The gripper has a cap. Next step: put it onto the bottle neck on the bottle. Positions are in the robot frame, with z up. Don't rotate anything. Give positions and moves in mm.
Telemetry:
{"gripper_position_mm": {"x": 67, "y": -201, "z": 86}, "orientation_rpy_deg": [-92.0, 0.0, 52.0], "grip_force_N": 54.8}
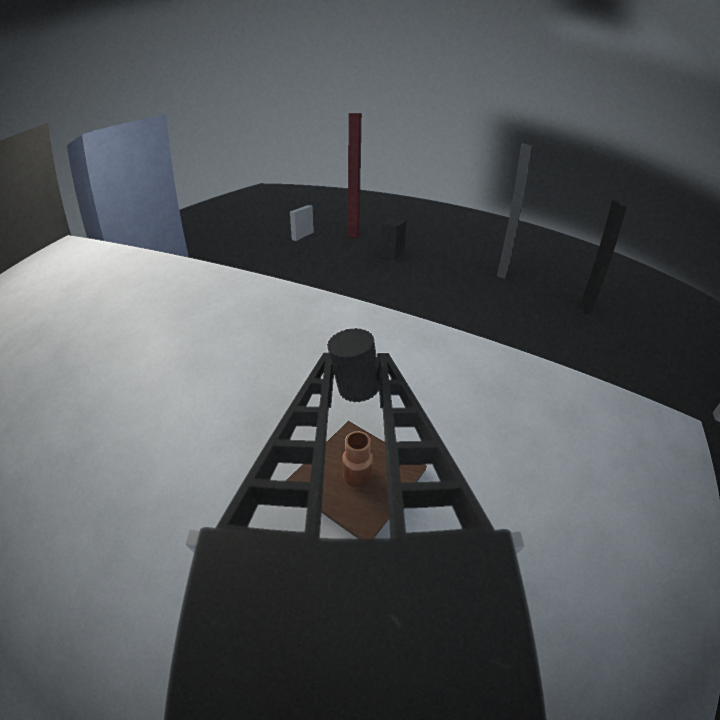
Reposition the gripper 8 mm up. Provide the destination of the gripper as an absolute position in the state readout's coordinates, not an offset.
{"x": 67, "y": -201, "z": 94}
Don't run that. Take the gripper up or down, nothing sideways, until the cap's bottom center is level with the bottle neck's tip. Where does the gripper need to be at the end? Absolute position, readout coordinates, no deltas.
{"x": 67, "y": -201, "z": 53}
